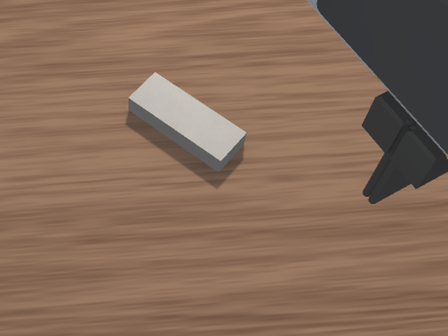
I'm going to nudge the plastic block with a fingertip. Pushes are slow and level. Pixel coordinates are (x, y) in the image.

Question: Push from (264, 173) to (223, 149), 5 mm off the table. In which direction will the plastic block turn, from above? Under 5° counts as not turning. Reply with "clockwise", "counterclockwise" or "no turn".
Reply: no turn
